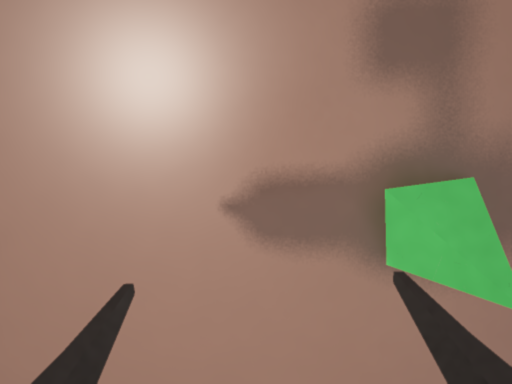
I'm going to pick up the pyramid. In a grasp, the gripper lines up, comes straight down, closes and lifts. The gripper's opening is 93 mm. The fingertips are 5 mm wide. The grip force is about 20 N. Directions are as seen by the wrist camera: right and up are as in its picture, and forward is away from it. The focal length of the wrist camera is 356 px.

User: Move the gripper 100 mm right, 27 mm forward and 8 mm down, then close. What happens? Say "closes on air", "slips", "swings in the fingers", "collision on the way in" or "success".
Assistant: success

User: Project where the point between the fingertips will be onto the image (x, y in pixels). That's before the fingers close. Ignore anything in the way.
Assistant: [491, 284]

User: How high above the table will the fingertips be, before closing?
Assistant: 65 mm

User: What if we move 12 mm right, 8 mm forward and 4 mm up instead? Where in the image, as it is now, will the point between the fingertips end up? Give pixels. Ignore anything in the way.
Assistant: [294, 267]

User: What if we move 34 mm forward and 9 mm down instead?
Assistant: [261, 283]

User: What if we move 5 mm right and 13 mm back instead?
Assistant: [279, 292]

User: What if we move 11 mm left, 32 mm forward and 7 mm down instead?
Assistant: [238, 280]

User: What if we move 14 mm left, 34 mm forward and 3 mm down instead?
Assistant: [231, 269]

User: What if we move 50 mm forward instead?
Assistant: [261, 256]

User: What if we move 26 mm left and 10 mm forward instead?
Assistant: [195, 275]
